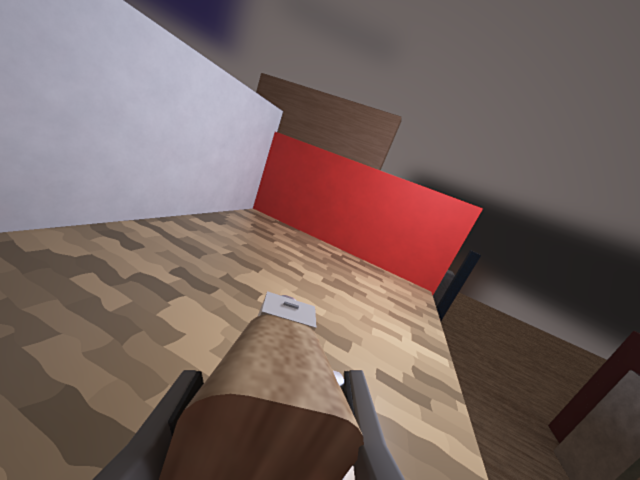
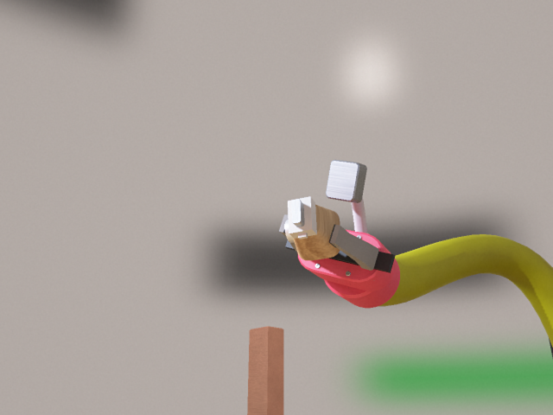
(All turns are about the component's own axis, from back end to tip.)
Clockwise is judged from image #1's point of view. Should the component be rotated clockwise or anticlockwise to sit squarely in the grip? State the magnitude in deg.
23 deg anticlockwise
